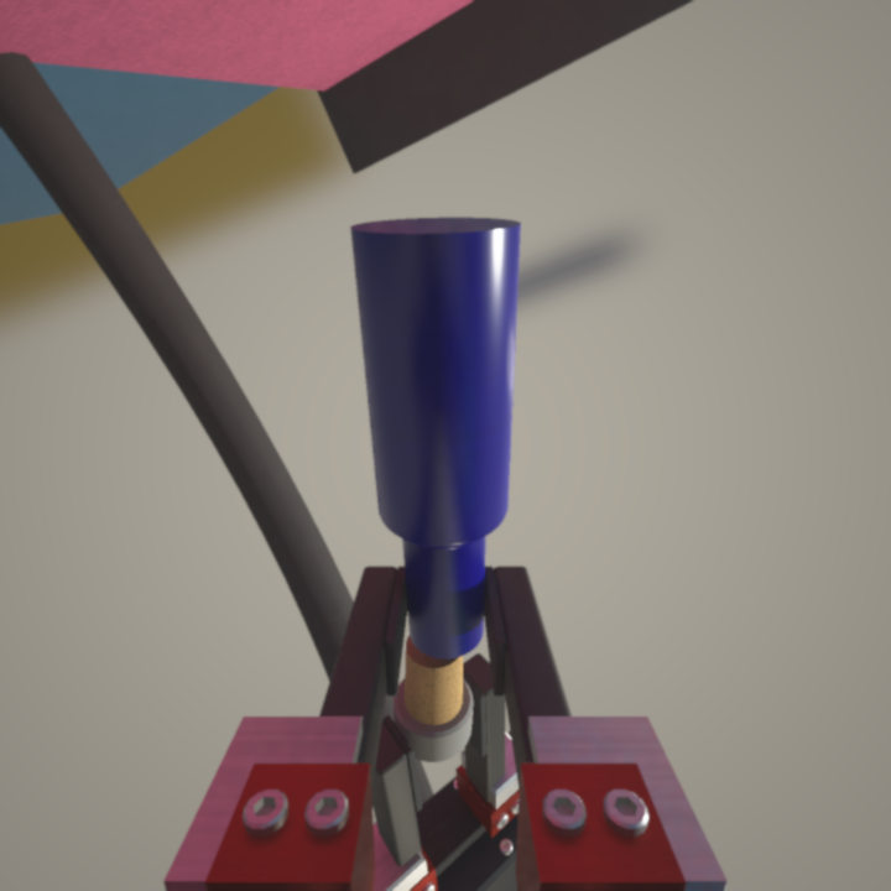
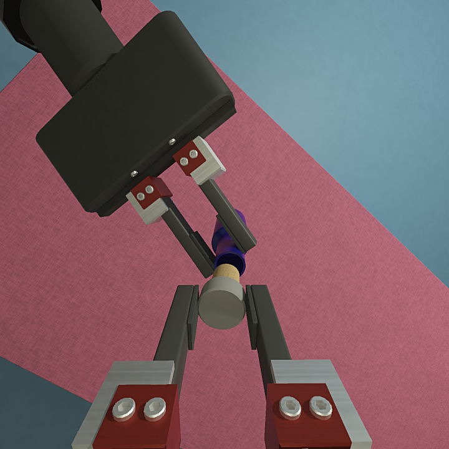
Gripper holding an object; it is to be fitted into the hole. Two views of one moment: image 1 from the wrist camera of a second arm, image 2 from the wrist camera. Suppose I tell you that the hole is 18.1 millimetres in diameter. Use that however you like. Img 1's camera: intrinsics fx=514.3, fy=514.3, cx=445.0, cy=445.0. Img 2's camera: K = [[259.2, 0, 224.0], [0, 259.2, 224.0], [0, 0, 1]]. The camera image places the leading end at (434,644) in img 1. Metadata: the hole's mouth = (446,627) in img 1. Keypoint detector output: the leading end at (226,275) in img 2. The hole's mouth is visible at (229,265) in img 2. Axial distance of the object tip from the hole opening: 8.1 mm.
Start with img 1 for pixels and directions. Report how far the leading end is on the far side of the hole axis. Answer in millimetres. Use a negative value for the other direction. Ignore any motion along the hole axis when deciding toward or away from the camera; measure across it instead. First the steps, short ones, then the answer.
Img 1: leading end at (434,644), hole at (446,627)
Img 2: leading end at (226,275), hole at (229,265)
Let g be the gap along the axis, d the offset away from img 1's camera, and s the offset to the right in img 1
s ≈ -3.6 mm
In img 1 it looks 4.4 mm out along the axis: 0.67 g - 0.74 d - 0.01 s = 4.4
In img 2 it looks 6.4 mm out along the axis: 0.43 g + 0.73 d - 0.53 s = 6.4
Solving: g = 8.1 mm, d = 1.4 mm
Answer: 1.4

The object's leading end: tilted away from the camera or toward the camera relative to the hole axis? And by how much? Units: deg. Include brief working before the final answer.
Leading end at (434,644)
30 mm back along its center line: (433,712)
If it were straight, that would be at (437,710)
The difference has a component of 2.0 px toward the camera
At about 2.91 px/mm, that's 2.0 / 2.91 = 0.7 mm
Its rear end leans asin(0.7 / 30) = 1° that way, so its leading end points away from the camera
Answer: Away, 1 degree

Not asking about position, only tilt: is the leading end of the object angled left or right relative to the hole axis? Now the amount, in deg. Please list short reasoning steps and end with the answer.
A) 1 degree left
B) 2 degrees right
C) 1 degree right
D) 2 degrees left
Leading end at (434,644)
30 mm back along its center line: (433,712)
If it were straight, that would be at (437,710)
The difference has a component of 4.2 px left
At about 3.14 px/mm, that's 4.2 / 3.14 = 1.3 mm
Its rear end leans asin(1.3 / 30) = 2° that way, so its leading end points right
Answer: B
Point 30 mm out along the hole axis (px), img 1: (448,697)
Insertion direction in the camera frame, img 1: [-0.02, -0.88, -0.47]
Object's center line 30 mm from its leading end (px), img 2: (222,302)
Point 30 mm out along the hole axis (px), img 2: (229,289)
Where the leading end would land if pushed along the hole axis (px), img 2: (226,270)
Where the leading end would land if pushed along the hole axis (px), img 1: (433,624)
